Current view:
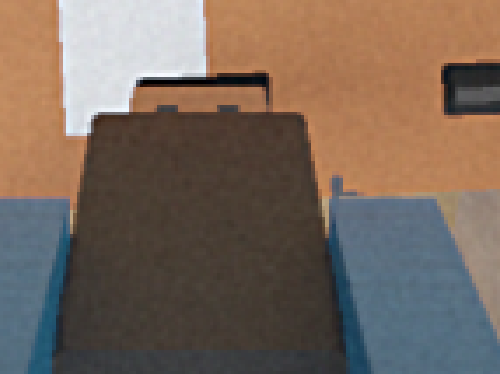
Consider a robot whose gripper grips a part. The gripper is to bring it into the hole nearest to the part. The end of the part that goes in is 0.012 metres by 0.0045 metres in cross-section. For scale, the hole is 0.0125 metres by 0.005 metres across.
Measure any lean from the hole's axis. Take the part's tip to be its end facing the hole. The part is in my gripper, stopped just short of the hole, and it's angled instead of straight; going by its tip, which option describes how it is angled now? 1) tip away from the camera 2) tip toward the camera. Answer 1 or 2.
2
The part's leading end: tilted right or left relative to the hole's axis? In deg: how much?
0 deg
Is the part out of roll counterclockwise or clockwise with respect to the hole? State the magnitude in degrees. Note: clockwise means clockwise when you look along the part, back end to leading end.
3 deg clockwise
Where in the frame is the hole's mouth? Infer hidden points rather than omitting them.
(203, 101)
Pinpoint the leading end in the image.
(197, 110)
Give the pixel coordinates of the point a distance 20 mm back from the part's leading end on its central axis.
(198, 201)
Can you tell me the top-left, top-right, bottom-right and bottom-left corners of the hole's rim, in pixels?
(134, 78), (269, 71), (272, 125), (137, 131)
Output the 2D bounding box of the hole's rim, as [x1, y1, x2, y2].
[134, 71, 272, 131]
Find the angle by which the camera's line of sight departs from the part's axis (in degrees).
20
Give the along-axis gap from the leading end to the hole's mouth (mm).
4.5
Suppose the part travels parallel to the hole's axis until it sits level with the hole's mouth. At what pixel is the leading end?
(197, 95)
